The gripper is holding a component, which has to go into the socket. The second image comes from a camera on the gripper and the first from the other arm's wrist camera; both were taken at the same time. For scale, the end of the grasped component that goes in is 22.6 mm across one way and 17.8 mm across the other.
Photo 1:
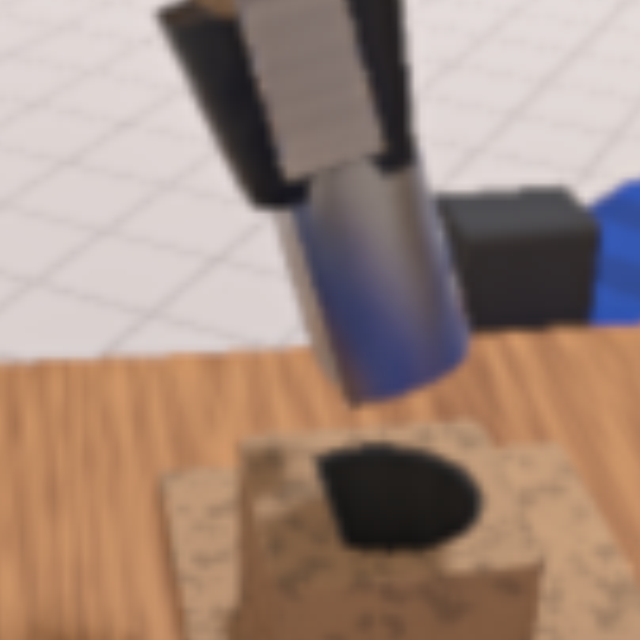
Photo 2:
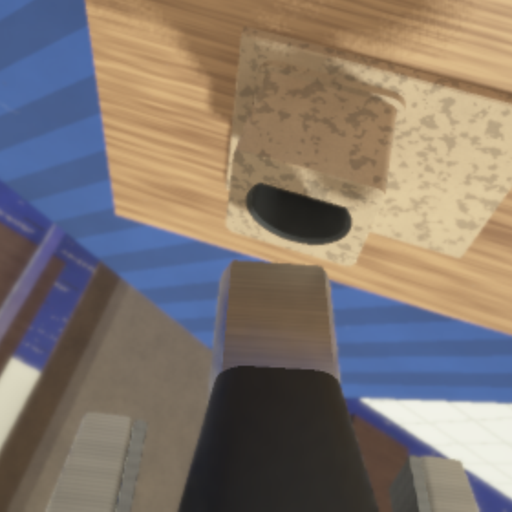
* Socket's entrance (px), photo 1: (385, 496)
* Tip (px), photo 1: (381, 370)
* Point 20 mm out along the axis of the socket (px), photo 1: (394, 357)
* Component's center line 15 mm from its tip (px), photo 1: (349, 254)
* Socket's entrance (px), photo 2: (297, 213)
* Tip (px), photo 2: (274, 284)
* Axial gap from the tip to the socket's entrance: 19 mm
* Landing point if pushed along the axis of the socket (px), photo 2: (295, 208)
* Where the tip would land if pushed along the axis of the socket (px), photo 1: (374, 500)
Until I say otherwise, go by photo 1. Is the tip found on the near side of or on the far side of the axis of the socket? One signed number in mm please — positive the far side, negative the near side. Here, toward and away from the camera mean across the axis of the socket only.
-1
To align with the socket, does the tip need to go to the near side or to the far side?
Far side
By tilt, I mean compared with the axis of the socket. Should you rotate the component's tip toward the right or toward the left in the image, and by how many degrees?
Toward the left, 18°
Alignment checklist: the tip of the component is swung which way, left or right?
right
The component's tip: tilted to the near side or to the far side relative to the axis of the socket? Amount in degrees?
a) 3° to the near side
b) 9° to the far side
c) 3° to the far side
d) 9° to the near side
d
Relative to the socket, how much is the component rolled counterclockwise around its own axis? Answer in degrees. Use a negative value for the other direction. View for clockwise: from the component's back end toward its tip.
3
